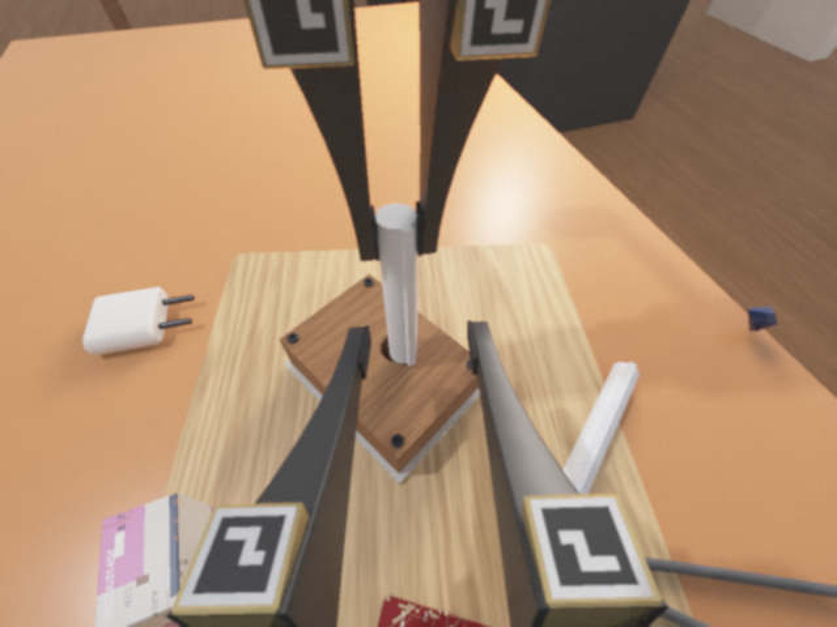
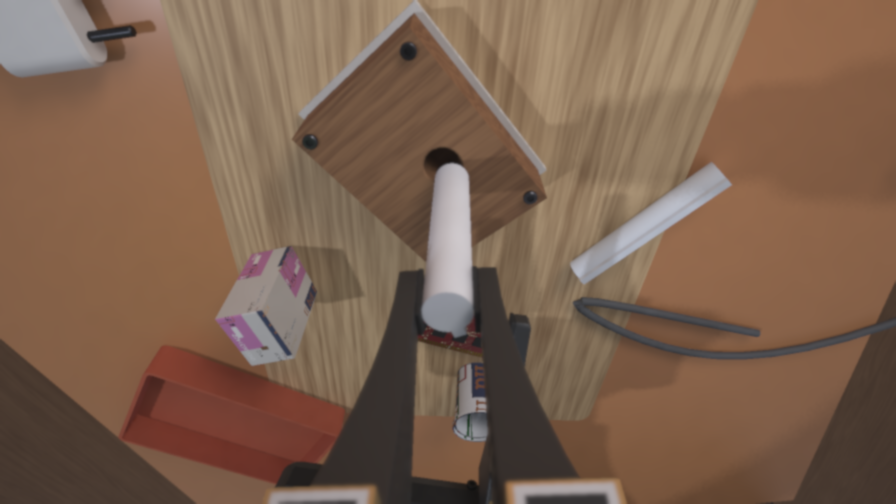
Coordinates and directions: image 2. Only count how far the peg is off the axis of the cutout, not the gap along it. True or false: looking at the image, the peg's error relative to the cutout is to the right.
True
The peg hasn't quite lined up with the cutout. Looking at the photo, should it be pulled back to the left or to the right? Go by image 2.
It should be pulled back to the left.
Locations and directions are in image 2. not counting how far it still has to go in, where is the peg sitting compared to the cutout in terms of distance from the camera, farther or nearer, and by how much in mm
farther, 5 mm
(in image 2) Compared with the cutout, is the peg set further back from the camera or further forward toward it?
Further back
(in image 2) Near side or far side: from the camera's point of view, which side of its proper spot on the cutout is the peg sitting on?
Far side
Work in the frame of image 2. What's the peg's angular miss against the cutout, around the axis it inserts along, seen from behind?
16 degrees clockwise
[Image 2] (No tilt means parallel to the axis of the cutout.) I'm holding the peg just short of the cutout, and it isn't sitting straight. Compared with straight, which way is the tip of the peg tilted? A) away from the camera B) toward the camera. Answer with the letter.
A
